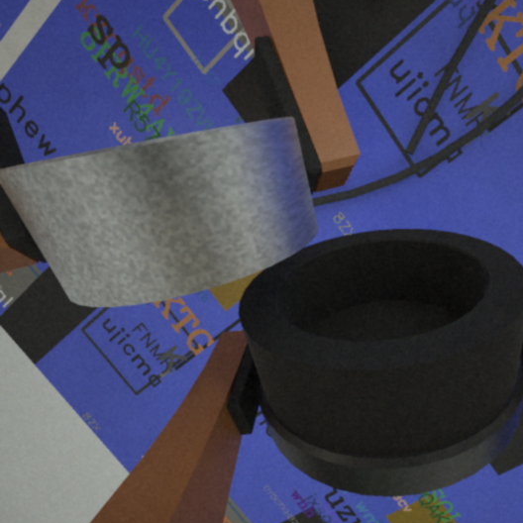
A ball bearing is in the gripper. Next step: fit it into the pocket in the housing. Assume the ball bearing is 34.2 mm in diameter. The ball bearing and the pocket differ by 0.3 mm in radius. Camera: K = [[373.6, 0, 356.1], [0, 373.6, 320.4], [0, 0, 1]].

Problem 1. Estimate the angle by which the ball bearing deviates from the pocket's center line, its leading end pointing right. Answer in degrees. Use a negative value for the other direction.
2
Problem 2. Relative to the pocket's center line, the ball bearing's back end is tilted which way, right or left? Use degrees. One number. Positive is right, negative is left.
-2
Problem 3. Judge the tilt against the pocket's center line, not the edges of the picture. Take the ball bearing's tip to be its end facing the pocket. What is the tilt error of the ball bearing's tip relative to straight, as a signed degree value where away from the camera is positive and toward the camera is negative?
-4°
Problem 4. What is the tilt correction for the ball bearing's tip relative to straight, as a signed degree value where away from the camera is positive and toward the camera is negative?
+4°
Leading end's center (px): (202, 251)
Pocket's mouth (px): (378, 278)
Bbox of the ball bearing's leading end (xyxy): [68, 216, 317, 306]
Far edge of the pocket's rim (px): (355, 243)
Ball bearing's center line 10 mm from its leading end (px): (175, 179)
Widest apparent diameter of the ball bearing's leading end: 258 px
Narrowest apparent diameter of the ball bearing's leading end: 60 px
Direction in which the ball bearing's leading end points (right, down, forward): [0.16, 0.86, 0.48]
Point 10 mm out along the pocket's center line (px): (372, 219)
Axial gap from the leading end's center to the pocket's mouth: 10.1 mm
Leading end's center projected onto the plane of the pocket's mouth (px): (224, 310)
